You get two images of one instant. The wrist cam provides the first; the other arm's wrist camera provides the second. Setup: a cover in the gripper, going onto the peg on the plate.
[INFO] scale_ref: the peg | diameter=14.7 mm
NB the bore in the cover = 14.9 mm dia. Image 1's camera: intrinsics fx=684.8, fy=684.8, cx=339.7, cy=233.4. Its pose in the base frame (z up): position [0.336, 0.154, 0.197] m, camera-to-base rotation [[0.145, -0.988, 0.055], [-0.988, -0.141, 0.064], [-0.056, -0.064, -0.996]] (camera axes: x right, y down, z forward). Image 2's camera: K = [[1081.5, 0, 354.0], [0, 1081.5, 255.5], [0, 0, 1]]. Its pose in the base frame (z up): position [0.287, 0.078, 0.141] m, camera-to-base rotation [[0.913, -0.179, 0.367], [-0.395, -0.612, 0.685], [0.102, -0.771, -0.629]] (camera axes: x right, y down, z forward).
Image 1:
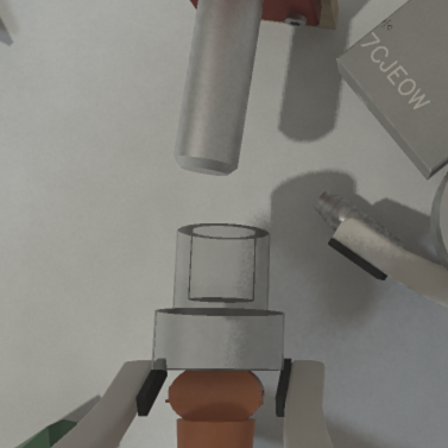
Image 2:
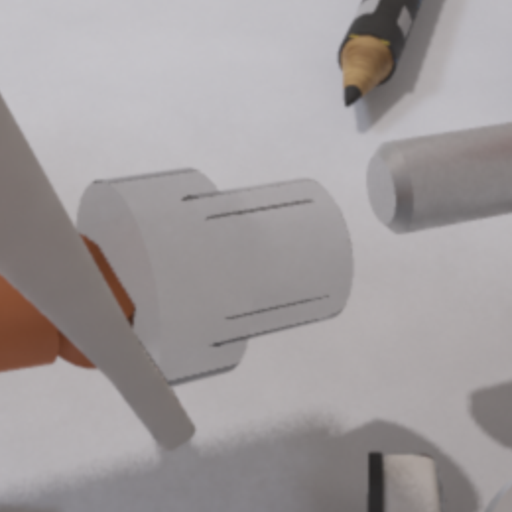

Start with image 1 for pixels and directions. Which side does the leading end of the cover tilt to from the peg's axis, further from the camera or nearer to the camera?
Further
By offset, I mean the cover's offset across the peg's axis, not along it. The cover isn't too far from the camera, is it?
Yes, it is.
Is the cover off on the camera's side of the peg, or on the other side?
the other side
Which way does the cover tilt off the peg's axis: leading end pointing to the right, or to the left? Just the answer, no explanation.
Left
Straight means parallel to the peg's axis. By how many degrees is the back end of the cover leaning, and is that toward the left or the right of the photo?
6°, toward the right.
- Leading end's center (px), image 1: [224, 232]
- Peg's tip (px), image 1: [204, 171]
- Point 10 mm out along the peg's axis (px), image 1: [197, 214]
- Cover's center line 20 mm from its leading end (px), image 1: [220, 318]
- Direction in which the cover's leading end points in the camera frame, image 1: [0.01, -0.98, 0.18]
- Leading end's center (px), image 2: [314, 248]
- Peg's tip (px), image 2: [380, 190]
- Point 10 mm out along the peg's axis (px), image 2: [320, 200]
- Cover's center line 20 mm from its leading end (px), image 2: [192, 273]
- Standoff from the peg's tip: 12.9 mm
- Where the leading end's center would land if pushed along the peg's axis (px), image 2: [392, 234]
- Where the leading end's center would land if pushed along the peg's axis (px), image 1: [232, 177]
